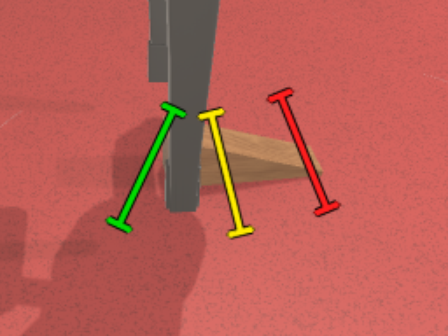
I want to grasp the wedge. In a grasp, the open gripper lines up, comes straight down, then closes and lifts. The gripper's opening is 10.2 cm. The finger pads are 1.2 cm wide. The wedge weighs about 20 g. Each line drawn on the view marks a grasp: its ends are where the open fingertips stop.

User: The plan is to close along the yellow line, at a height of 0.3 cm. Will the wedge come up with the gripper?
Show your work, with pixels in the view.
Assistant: Open fingertips: [211, 114] and [240, 231]
Way in: clear.
The fingers overlap it by 2.0 cm from their tips.
Width at the pads: 2.2 cm
Once gripped, the pads press on it head-on.
Weight: about 20 g
Center of mass: [222, 155], 0.2 cm horizontally from the middle of where it's gripped
The pads can hold that.
Answer: Yes
